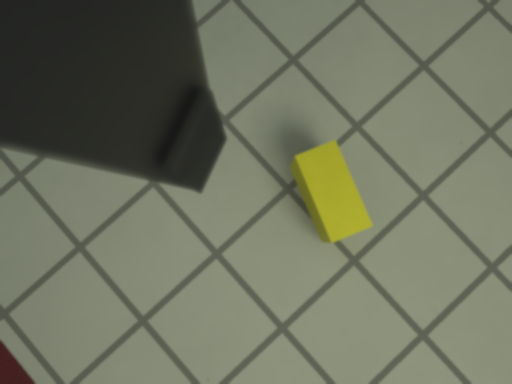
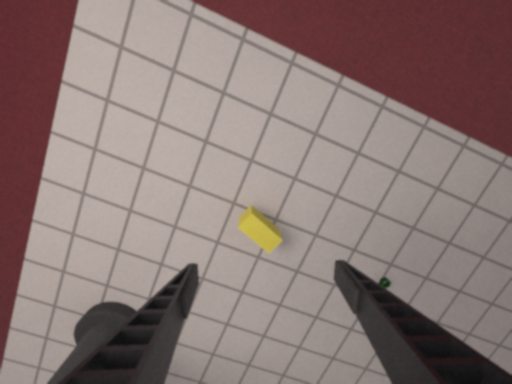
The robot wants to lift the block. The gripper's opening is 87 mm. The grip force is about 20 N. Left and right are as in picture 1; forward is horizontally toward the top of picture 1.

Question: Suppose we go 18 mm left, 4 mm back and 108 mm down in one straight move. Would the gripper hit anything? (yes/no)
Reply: no
